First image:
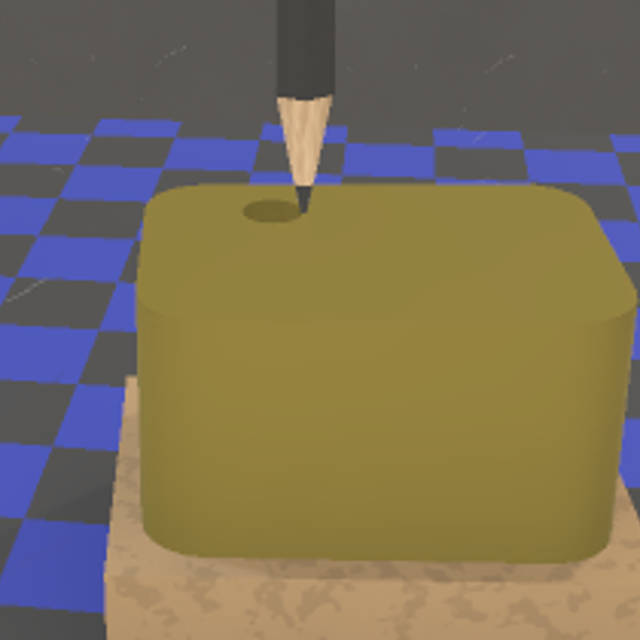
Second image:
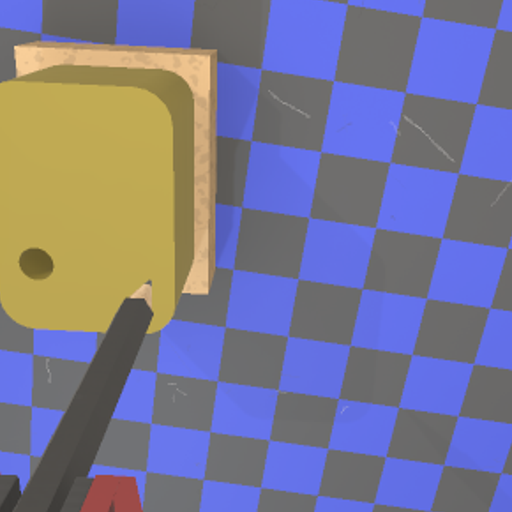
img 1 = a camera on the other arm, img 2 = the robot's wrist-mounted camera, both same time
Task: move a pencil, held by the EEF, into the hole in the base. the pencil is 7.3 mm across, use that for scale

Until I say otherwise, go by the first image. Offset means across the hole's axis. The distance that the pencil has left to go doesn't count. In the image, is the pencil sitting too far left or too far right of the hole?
Right
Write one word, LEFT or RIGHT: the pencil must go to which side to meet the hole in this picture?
LEFT
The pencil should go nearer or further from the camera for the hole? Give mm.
Further, 29 mm.
